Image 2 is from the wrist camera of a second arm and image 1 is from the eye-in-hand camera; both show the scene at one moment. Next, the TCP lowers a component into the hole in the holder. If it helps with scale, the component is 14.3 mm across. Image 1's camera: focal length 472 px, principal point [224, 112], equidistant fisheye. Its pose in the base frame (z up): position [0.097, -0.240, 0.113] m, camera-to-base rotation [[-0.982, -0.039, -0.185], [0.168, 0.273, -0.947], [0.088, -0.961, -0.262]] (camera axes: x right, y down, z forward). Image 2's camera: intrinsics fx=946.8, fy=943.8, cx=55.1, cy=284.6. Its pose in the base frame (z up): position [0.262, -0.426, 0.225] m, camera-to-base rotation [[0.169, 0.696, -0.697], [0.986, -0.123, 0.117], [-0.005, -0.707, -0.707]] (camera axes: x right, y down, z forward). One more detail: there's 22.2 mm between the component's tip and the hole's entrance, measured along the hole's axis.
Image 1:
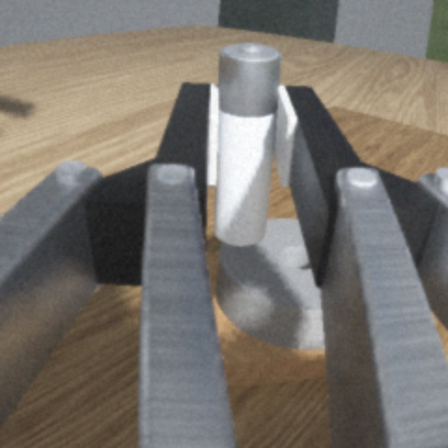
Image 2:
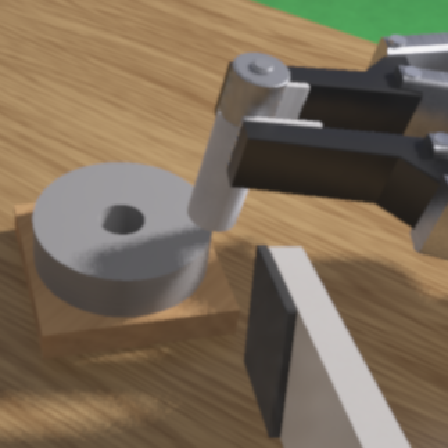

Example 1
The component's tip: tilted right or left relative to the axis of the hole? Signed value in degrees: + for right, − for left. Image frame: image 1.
2
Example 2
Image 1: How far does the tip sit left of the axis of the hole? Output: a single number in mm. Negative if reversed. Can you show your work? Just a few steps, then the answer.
Tip at [239, 230], hole at [300, 257]
Gap along the axis ≈ 22.2 mm
Pushed straight in, it lands at [231, 294]
Its miss has a component of 61.2 px left
Scale that way ≈ 3.15 px/mm
Offset = 61.2 / 3.15 = 19.4 mm
So: 19.4
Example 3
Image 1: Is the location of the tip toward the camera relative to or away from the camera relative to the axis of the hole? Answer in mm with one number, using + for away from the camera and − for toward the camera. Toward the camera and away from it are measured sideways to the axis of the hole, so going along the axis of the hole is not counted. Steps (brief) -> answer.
Image 1: tip at [239, 230], hole at [300, 257]
Image 2: tip at [211, 215], hole at [121, 219]
Let g be the gap along the axis, d the offset away from image 1's camera, and s the offset to the right in image 1
s ≈ -19.4 mm
In image 1 it looks 4.2 mm out along the axis: 0.85 g + 0.52 d + 0.04 s = 4.2
In image 2 it looks 25.2 mm across the axis (right is positive): -1.0 d + 0.08 s = 25.2
Solving: g = 22.2 mm, d = -26.8 mm
So: -26.8
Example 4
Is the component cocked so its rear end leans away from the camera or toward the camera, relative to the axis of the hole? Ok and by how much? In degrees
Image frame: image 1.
toward, 8 degrees
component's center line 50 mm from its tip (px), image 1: [250, 51]
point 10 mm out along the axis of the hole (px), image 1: [304, 232]
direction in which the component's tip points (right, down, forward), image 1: [-0.04, 0.92, 0.39]
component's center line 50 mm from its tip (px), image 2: [261, 68]
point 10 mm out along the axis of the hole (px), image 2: [123, 195]
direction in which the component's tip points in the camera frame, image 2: [-0.13, 0.66, 0.74]
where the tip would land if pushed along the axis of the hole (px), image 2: [203, 271]
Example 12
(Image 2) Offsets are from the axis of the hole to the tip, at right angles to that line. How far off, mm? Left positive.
-26.4 mm
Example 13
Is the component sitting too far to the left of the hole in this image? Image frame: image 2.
No
